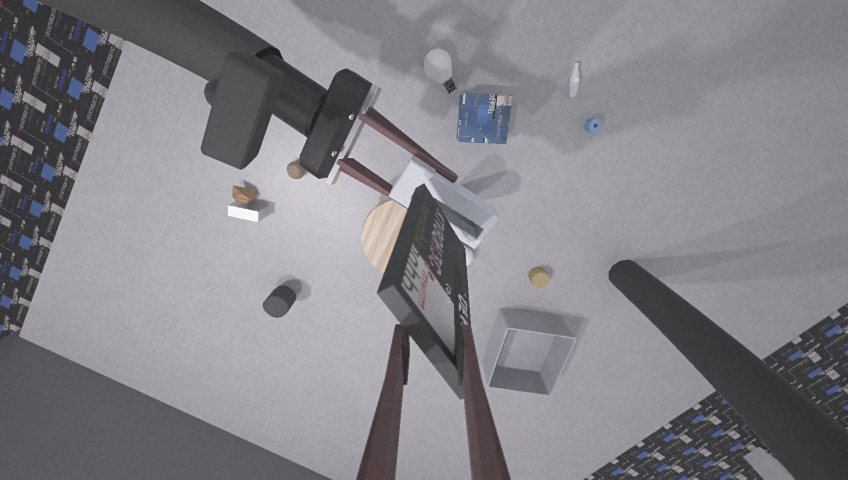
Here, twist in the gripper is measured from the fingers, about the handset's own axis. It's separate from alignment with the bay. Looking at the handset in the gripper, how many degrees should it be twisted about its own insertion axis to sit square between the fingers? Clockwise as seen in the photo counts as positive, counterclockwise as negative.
31°

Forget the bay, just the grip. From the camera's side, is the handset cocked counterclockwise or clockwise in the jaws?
counterclockwise

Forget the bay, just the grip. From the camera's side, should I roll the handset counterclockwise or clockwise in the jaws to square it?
clockwise

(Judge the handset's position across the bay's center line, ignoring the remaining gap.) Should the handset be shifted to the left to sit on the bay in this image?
No

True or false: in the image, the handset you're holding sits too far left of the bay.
True

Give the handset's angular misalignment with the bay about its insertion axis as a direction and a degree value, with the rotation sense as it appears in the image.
clockwise 25 deg

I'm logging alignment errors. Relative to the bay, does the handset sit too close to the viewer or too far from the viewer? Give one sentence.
It sits too close to the viewer.

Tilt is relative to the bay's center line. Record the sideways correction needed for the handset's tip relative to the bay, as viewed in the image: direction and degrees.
Left, 4°
